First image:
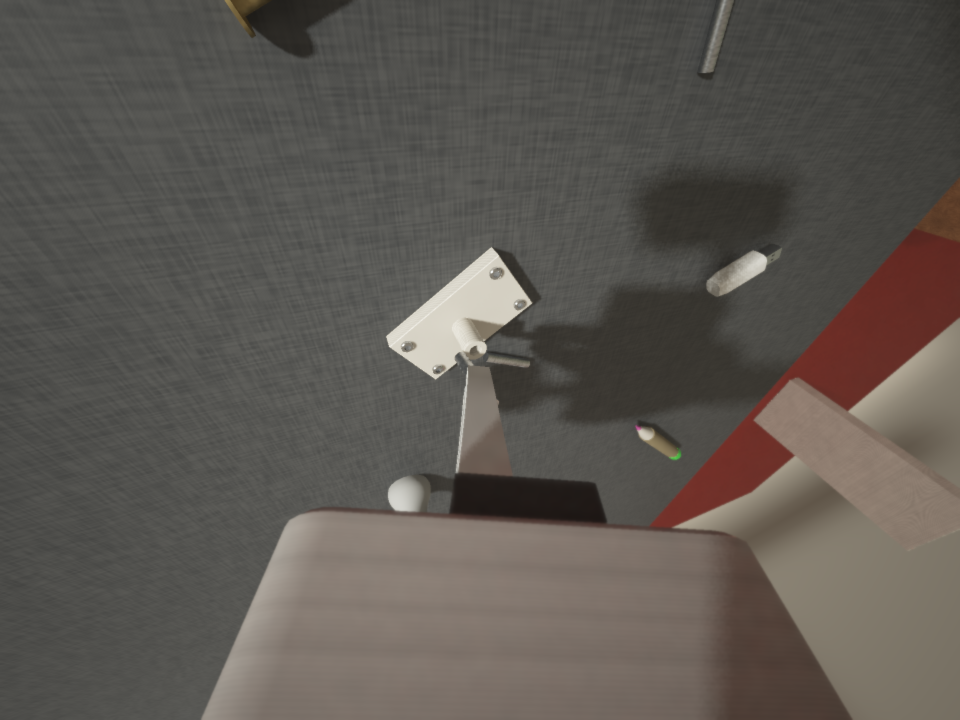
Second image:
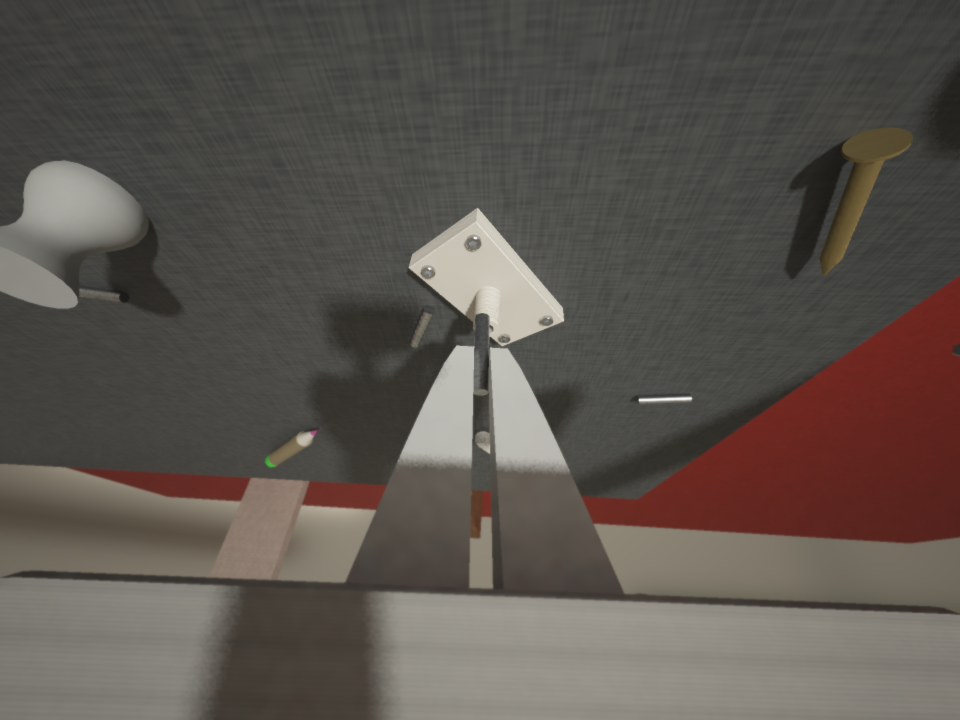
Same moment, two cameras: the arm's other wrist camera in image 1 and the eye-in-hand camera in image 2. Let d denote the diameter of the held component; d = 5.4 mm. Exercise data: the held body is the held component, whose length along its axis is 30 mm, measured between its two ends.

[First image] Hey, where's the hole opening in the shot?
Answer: x=475, y=350

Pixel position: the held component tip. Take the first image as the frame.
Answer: x=460, y=356

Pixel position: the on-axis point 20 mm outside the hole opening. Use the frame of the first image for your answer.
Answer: x=493, y=382

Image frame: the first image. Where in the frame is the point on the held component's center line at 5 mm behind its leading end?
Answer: x=464, y=363

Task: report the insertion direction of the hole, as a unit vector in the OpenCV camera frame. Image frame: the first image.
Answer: [-0.34, -0.64, 0.69]

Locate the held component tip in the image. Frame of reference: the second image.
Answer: x=482, y=317

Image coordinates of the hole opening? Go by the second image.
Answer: x=486, y=328

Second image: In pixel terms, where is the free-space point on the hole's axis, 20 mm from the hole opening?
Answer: x=483, y=372

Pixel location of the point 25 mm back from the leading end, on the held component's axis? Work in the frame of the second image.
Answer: x=480, y=378

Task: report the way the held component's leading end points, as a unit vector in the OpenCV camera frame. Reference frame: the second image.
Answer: [0.04, -0.88, 0.48]

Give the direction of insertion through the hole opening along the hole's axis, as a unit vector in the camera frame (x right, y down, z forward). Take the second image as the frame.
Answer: [0.07, -0.83, 0.56]

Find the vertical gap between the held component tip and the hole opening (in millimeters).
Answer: 0.4 mm

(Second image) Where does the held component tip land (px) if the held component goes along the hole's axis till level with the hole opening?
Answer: x=482, y=316

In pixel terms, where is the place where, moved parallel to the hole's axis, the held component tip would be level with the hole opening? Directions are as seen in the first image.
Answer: x=459, y=356

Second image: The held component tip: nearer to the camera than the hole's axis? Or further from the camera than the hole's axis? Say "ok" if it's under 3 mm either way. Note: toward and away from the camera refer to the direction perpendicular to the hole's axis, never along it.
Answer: nearer

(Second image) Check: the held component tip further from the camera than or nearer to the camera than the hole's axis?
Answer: nearer

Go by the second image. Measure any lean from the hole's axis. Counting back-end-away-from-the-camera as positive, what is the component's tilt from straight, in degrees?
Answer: 5 degrees

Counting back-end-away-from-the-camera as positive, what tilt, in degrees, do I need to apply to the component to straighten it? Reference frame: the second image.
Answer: -5 degrees

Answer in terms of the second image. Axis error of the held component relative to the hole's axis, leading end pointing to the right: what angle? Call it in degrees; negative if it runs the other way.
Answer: -2

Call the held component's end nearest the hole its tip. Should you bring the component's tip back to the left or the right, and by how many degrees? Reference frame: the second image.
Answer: The right, 2°

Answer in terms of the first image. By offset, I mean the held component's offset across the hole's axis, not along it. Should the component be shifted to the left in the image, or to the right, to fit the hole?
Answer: It should be shifted to the right.

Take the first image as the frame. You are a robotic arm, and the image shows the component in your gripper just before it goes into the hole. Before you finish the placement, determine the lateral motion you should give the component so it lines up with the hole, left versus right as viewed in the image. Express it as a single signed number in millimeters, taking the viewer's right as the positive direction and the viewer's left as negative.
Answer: +7.1 mm
